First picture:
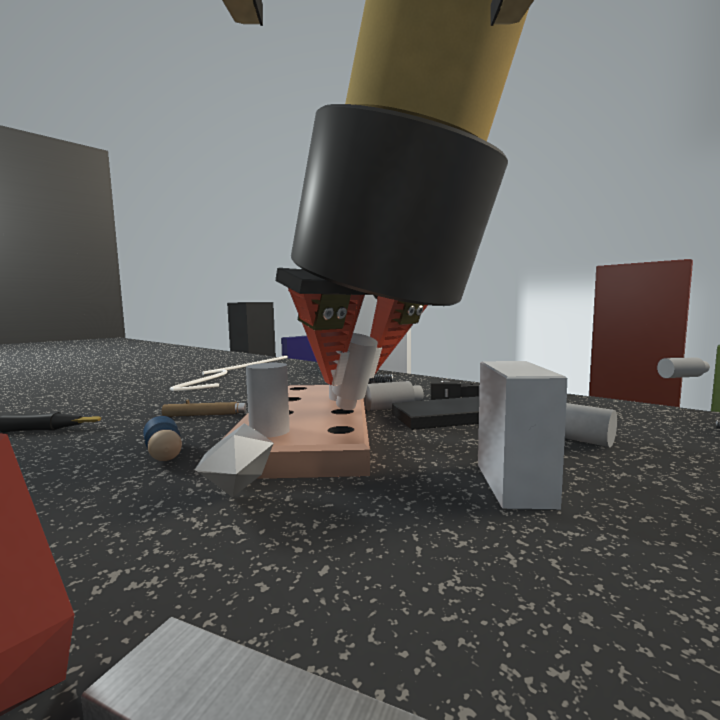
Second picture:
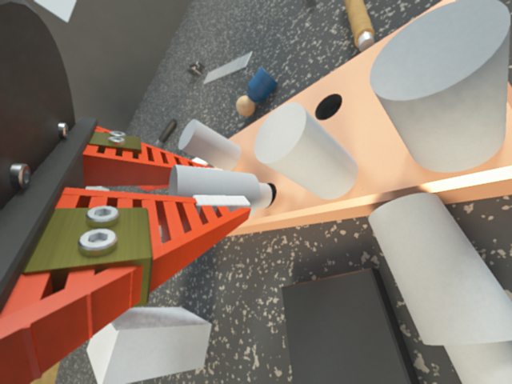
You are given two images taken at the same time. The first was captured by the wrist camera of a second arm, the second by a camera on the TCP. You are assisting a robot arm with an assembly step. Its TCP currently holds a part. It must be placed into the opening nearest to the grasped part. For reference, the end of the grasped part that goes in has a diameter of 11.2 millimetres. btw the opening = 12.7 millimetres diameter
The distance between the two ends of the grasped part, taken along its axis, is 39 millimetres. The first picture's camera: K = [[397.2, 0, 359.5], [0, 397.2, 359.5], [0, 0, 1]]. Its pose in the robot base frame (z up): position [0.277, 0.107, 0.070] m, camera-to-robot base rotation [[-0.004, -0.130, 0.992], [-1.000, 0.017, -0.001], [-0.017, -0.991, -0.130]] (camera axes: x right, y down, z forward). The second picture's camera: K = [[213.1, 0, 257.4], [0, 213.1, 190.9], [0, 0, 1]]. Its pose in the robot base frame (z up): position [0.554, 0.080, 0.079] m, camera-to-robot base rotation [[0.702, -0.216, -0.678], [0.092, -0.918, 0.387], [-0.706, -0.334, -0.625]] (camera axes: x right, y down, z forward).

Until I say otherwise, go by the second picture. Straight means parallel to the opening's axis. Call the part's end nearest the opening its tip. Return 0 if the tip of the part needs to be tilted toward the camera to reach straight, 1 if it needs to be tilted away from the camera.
1
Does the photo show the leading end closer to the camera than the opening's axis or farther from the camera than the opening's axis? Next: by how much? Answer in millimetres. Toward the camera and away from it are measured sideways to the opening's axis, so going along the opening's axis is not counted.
Closer, 3 mm
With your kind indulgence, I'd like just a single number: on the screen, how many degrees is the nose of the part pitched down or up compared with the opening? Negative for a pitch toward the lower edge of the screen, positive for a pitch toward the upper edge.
+18°
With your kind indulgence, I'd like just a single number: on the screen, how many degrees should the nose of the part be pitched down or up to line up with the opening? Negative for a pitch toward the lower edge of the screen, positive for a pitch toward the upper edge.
-18°
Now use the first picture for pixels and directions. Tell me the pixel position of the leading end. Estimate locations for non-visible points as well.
[345, 405]
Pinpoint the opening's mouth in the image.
[342, 411]
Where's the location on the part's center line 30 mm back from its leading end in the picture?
[356, 355]
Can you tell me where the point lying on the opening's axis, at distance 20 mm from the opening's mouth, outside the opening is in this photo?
[341, 375]
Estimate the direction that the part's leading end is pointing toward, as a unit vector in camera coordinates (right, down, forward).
[-0.21, 0.91, 0.36]
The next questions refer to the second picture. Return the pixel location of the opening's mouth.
[266, 195]
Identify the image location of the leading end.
[265, 195]
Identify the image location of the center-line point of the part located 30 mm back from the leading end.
[198, 191]
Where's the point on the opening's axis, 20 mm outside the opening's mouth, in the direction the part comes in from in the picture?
[233, 179]
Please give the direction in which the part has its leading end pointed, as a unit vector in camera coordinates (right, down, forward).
[0.85, 0.06, 0.52]
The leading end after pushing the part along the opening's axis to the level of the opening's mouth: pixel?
[269, 197]
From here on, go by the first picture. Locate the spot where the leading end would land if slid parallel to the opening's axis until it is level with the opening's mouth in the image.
[345, 410]
